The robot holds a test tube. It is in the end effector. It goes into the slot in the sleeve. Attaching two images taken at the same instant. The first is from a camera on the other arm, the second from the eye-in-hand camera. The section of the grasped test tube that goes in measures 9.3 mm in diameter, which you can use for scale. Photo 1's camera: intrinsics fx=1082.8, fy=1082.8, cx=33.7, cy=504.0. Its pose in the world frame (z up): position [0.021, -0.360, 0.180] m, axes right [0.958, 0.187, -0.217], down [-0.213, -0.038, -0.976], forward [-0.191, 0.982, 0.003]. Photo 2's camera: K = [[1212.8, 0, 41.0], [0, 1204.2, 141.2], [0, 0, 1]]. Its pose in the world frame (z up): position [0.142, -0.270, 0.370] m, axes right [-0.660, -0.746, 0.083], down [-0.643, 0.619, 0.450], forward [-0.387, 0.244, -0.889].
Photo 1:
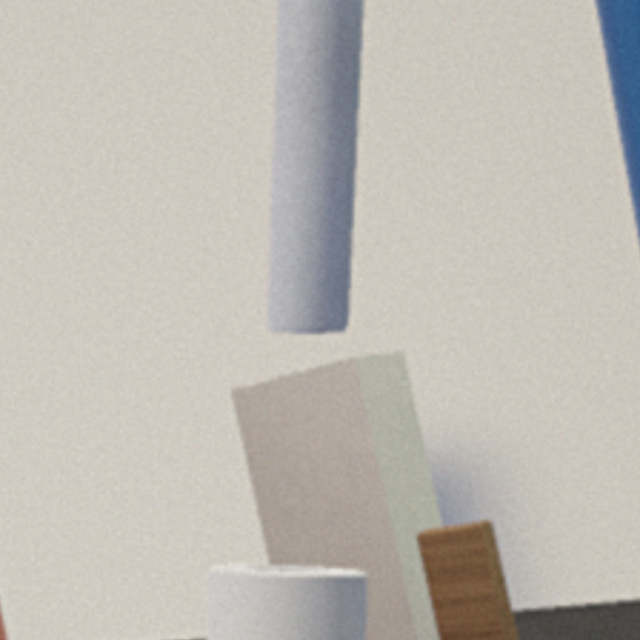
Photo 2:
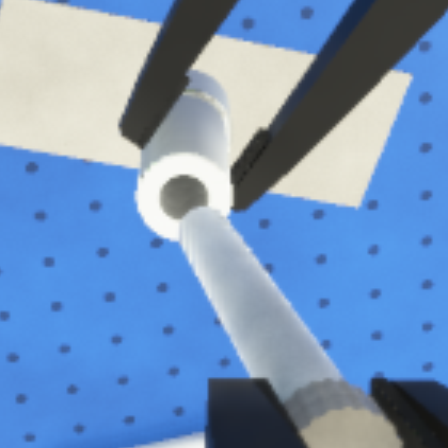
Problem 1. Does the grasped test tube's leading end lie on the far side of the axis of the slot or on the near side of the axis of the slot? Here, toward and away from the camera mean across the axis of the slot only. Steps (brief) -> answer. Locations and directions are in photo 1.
Photo 1: leading end at (306,332), slot at (286,569)
Photo 2: leading end at (203,231), slot at (184,198)
Let g be the gap along the axis, d the offset away from photo 1's camera, and s the offset to the right in photo 1
s ≈ 1.5 mm
In photo 1 it looks 27.5 mm out along the axis: 1.0 g + 0.05 d = 27.5
In photo 2 it looks 3.4 mm across the axis (right is positive): -0.8 d - 0.61 s = 3.4
Solving: g = 27.8 mm, d = -5.4 mm
=> near side
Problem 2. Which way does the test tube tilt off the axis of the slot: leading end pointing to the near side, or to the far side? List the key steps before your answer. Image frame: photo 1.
If it were straight, the test tube would be seen about 99° from end-on
It's seen about 88° from end-on
Its rear end leans 99 - 88 = 11° to the near side, so its leading end points to the far side
=> far side
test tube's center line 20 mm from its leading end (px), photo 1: (314,152)
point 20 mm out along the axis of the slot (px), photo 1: (291,403)
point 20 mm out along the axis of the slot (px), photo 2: (183,237)
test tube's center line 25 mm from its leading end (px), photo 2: (229,273)
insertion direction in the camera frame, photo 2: [0.11, -0.31, 0.94]
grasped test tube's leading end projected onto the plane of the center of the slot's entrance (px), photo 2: (201,176)
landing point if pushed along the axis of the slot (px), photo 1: (300,571)
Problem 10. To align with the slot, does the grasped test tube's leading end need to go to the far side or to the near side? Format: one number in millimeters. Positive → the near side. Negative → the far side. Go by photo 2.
-4.4
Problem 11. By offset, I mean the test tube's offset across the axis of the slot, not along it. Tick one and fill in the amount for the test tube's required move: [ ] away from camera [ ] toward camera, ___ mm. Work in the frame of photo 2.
Away from camera, 4.4 mm
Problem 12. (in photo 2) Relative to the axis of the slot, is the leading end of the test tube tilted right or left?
left
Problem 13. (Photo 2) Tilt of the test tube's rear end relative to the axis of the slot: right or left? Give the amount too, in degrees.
9 deg right
